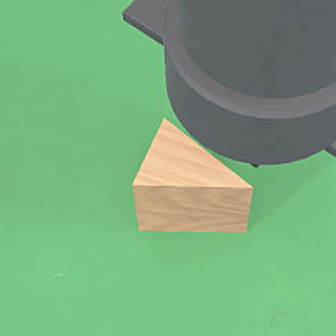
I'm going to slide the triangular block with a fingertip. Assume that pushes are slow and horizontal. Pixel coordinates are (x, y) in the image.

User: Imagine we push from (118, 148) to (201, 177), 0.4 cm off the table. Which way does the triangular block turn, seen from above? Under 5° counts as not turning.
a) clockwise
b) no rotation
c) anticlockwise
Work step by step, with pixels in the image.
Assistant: In the image, it goes mostly right.
The center of mass is at (183, 188). Projected to the push's height, it's at (183, 206).
The push's line passes above the center of mass.
Pushing right, above the center of mass, turns it clockwise.
Answer: a
